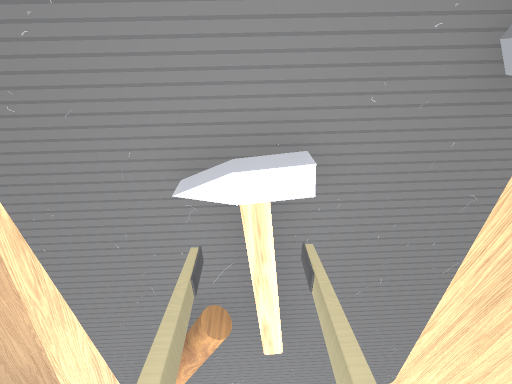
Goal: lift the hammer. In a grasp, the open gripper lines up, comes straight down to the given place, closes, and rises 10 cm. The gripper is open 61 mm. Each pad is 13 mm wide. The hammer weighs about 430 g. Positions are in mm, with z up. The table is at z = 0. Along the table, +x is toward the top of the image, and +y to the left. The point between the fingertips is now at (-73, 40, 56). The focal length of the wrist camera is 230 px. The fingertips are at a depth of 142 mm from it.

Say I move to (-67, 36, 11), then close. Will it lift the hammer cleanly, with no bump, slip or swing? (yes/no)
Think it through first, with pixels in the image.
Open fingertips: (216, 205) and (295, 203)
Their height above the table: 11 mm
Way in: clear.
The fingers overlap it by 8 mm from their tips.
Width at the pads: 23 mm
Once gripped, the pads press on it about 5° from head-on.
Weight: about 430 g
Center of mass: (258, 196), 8 mm horizontally from the middle of where it's gripped
The pads can hold that.
Answer: yes
